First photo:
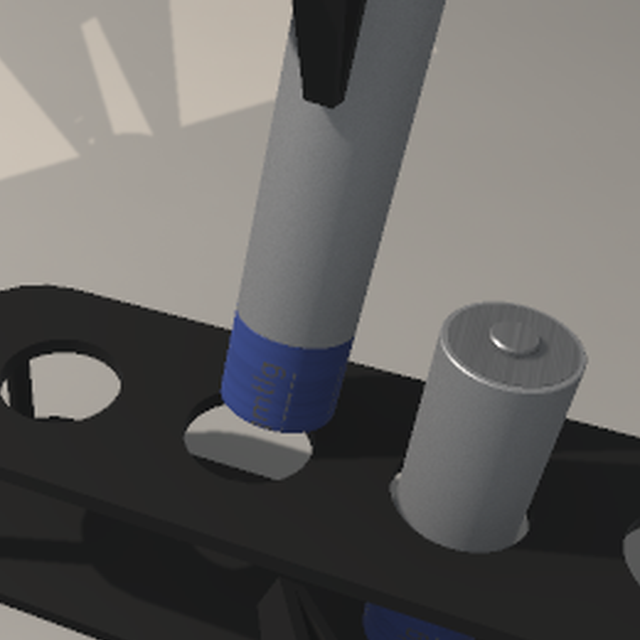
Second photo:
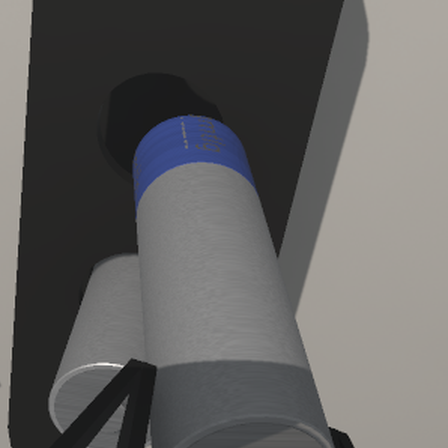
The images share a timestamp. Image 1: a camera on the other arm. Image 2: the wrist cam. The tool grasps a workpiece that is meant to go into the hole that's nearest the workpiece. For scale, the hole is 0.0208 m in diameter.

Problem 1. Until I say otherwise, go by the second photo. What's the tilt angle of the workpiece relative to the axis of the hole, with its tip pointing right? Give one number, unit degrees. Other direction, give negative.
-10
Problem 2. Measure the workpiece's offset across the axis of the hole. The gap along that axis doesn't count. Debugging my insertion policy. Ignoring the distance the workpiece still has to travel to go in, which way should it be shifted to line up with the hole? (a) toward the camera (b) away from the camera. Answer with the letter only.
a
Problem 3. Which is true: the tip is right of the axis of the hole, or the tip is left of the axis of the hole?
right
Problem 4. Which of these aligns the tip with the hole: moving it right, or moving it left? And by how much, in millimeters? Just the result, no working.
left, 6 mm
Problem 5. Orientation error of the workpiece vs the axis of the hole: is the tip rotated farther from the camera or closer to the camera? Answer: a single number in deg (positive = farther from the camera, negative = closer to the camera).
-2
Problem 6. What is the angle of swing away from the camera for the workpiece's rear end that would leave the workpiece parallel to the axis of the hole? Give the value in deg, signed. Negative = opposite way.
-2
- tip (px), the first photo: (277, 400)
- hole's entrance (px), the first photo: (248, 434)
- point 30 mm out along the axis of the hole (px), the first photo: (265, 283)
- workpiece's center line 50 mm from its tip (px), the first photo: (347, 92)
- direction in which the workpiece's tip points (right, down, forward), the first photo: [-0.11, 0.83, 0.55]
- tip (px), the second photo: (190, 166)
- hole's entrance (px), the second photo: (161, 135)
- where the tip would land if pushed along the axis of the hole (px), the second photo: (192, 157)
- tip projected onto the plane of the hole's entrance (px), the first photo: (274, 416)
